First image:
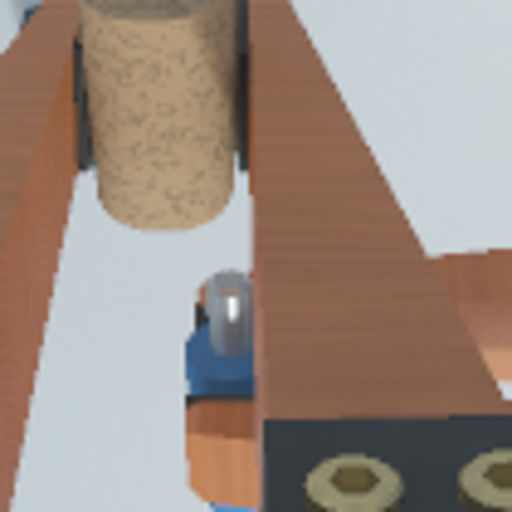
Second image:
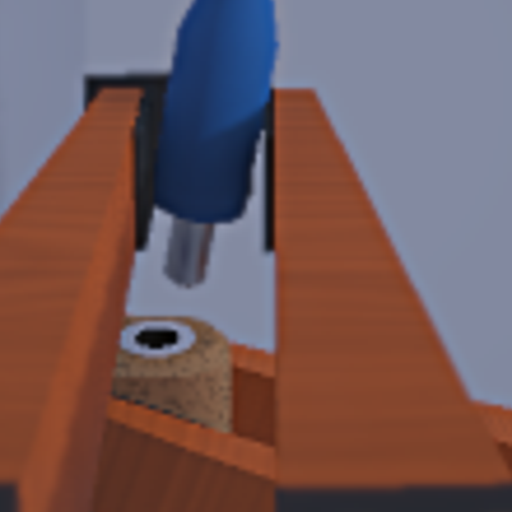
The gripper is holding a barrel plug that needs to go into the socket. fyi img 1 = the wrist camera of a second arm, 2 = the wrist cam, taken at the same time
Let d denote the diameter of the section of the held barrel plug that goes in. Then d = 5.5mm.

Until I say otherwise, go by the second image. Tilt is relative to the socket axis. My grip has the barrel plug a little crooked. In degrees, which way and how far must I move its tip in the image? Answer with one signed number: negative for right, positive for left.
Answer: -10°
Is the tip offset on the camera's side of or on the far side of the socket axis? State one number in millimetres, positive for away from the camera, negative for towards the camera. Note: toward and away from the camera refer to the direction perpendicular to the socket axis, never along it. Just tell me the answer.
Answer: -7
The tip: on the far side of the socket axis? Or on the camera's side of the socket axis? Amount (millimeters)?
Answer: Camera's side, 7 mm
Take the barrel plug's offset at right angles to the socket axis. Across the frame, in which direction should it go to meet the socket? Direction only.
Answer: left
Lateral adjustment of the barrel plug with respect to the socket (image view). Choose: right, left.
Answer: Left
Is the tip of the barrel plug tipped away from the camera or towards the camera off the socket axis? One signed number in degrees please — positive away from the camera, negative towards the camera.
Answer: +3
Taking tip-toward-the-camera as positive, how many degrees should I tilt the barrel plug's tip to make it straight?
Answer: 3 degrees
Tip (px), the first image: (229, 278)
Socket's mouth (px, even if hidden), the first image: (173, 183)
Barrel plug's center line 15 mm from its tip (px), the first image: (233, 372)
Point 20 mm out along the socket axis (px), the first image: (180, 295)
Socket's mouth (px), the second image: (156, 338)
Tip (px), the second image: (183, 280)
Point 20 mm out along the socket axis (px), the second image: (151, 200)
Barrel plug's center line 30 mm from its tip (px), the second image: (224, 57)
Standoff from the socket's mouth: 12 mm
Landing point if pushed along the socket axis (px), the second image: (185, 361)
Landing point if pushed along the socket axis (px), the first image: (227, 210)
